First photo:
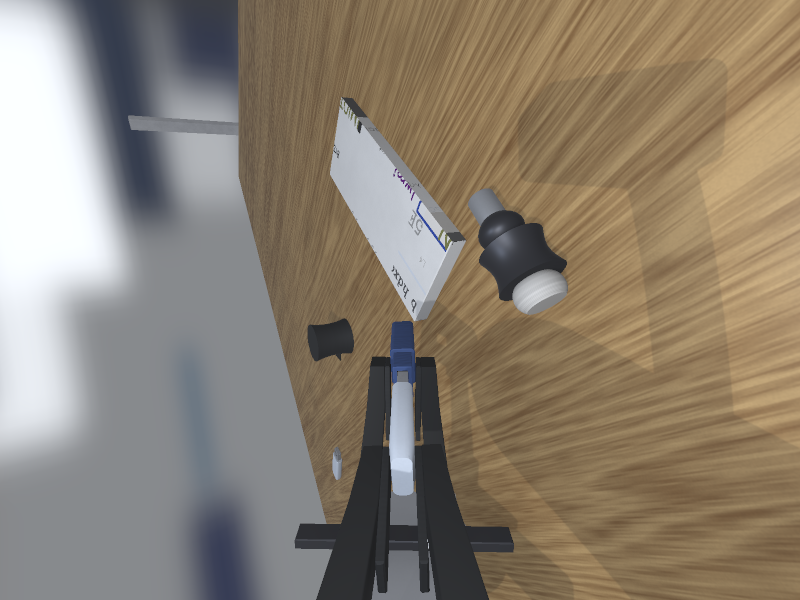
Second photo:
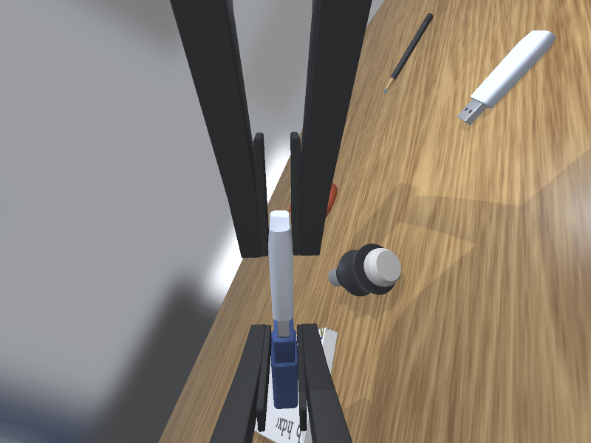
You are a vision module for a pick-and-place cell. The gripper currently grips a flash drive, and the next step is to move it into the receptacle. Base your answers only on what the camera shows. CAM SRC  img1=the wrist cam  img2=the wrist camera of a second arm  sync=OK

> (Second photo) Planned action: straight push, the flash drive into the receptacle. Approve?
Yes. It's lined up and straight, so slide it straight in.

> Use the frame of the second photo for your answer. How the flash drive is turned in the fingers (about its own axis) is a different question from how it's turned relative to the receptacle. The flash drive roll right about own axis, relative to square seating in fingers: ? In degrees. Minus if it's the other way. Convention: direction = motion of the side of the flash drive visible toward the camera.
0
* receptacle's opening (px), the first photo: (403, 383)
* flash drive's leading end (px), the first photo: (403, 383)
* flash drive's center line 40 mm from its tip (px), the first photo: (402, 452)
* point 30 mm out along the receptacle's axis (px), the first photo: (403, 431)
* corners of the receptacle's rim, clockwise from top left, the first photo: (396, 370), (408, 370), (409, 394), (398, 395)
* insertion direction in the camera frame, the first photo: [0.02, -0.35, 0.94]
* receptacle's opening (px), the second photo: (283, 325)
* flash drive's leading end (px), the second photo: (283, 324)
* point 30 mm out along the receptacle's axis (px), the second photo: (281, 267)
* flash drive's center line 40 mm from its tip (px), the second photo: (280, 244)
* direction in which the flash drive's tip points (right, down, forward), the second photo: [0.01, 0.88, 0.47]
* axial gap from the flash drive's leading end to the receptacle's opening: 0 mm
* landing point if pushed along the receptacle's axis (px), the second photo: (283, 325)
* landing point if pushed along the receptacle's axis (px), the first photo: (403, 383)
